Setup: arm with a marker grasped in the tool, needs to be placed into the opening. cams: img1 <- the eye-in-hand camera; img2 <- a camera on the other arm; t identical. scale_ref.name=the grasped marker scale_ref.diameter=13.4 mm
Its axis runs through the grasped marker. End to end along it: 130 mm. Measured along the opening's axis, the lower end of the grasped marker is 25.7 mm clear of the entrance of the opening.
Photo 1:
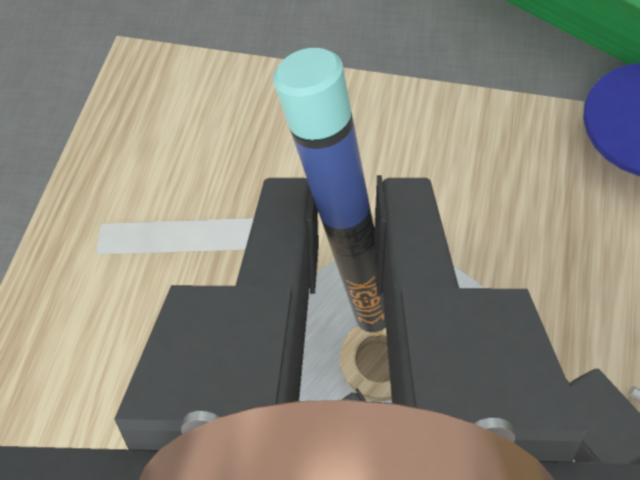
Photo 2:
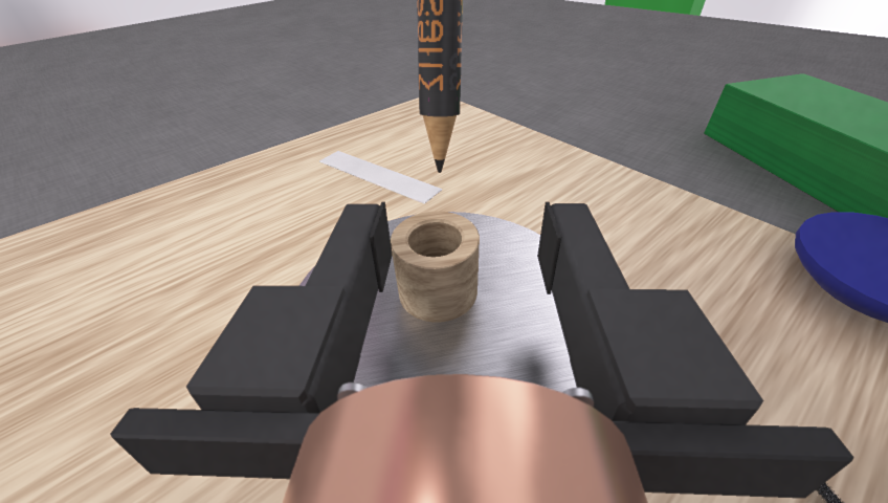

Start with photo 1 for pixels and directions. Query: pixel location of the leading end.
(378, 336)
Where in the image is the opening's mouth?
(378, 357)
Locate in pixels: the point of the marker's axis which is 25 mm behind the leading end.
(371, 309)
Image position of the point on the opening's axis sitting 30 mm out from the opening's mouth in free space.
(380, 348)
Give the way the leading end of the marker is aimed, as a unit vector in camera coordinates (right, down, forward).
[0.20, 0.54, 0.82]
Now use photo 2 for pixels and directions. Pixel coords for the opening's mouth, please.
(434, 236)
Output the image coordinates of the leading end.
(439, 172)
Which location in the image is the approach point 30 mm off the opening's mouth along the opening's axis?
(430, 168)
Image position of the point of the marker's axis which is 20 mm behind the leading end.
(439, 112)
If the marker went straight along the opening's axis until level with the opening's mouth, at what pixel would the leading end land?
(442, 229)
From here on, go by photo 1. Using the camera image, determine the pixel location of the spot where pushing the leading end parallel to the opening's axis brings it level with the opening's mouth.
(377, 345)
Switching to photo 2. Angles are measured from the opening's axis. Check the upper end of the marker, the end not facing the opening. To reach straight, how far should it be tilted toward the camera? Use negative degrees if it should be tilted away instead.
14°
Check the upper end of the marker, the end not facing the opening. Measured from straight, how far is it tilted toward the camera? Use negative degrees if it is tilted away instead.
-14°
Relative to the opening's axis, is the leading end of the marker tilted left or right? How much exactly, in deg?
3 degrees left
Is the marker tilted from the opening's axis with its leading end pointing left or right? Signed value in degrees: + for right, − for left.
-3
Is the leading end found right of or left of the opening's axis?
Right
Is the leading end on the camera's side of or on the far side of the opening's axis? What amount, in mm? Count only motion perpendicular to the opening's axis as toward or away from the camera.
4.5 mm to the far side
